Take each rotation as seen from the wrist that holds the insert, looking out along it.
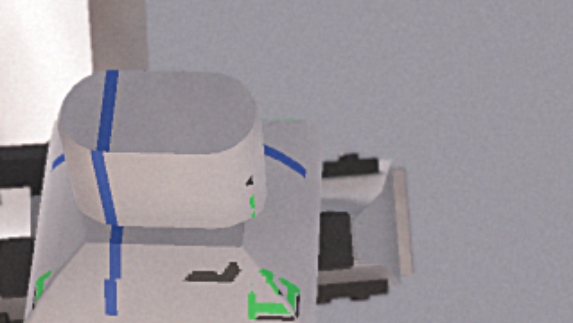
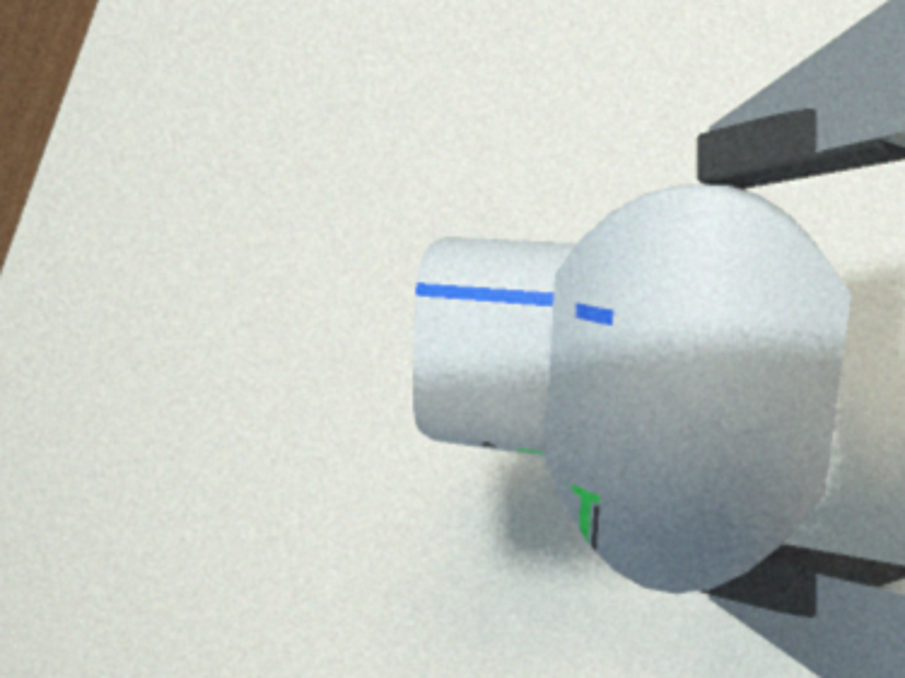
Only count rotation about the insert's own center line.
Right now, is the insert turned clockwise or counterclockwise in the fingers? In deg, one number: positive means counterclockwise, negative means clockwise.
11
